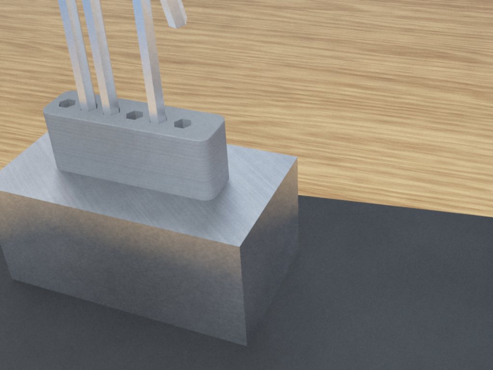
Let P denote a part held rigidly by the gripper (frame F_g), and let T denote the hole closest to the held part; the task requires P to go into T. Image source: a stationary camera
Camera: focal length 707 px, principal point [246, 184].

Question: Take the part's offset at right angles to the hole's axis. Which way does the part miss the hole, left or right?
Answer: right
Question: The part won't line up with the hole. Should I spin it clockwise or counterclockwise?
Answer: Spin it 16.3° counterclockwise.
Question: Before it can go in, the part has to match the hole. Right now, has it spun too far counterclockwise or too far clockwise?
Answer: clockwise
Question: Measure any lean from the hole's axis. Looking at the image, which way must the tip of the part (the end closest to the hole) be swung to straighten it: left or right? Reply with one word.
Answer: left
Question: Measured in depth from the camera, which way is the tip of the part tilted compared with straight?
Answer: Away from the camera
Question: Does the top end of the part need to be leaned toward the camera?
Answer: No
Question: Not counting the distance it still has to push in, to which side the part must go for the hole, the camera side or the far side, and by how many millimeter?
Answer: To the camera side, 1.9 mm.
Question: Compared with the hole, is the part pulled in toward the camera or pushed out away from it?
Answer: Pushed out
